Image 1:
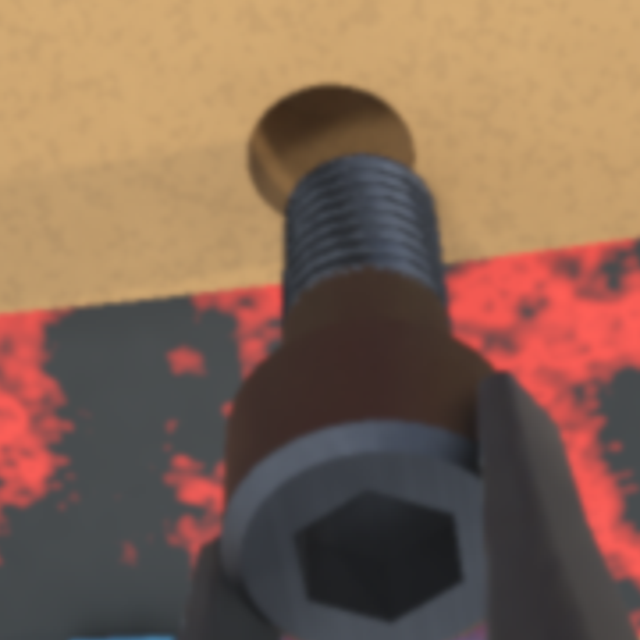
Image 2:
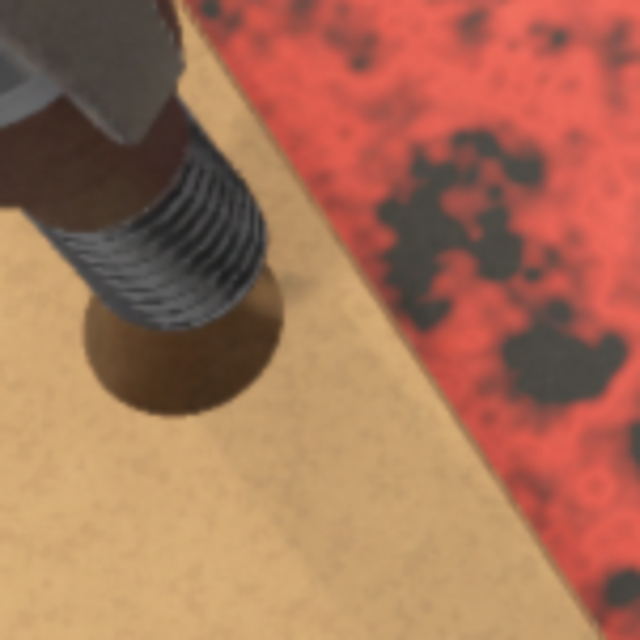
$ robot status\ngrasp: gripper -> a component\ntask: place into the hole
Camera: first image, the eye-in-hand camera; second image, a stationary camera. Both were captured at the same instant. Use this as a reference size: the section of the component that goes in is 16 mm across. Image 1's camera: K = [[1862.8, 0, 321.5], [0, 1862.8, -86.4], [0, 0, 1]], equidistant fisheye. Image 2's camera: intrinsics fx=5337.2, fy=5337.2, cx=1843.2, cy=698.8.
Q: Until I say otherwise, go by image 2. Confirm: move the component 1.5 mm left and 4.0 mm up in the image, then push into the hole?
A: No. That move goes the wrong way. Move the component 1.5 mm left and 4.0 mm down in the image. Then guide it straight in.
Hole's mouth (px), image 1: (331, 158)
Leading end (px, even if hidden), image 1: (359, 217)
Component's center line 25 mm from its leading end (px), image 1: (368, 359)
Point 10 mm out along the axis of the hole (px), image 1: (331, 208)
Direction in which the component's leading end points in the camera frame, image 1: [-0.01, -0.37, 0.93]
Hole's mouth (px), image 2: (183, 322)
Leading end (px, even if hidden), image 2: (181, 250)
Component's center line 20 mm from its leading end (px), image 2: (100, 153)
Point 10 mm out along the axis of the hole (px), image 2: (145, 278)
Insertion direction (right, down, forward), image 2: [0.02, 0.31, 0.95]
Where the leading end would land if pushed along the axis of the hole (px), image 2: (205, 280)
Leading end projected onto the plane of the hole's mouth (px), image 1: (358, 184)
